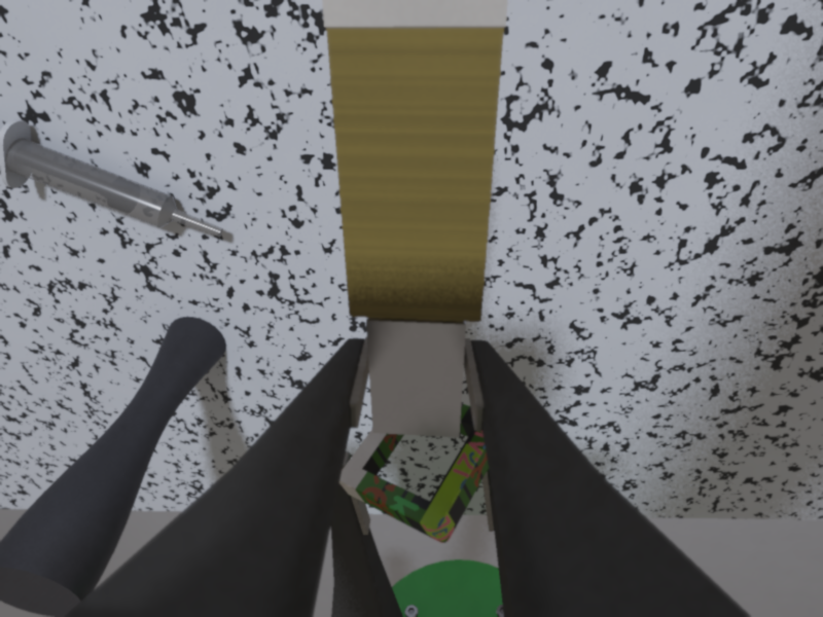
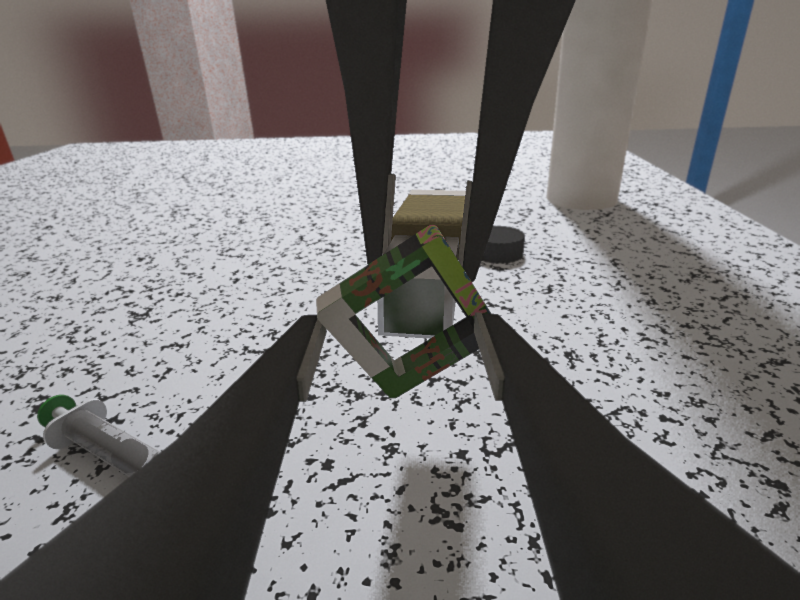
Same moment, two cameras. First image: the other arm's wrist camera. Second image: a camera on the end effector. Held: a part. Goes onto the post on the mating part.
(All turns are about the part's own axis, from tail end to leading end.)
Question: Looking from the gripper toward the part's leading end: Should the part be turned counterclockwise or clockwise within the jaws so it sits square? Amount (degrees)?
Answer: clockwise, 31.1 deg

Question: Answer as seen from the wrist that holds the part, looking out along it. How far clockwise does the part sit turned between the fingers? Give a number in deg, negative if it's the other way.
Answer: -31.1

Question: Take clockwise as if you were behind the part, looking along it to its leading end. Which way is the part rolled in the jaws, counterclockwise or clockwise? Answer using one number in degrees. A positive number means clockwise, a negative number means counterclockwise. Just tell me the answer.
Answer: -31.1
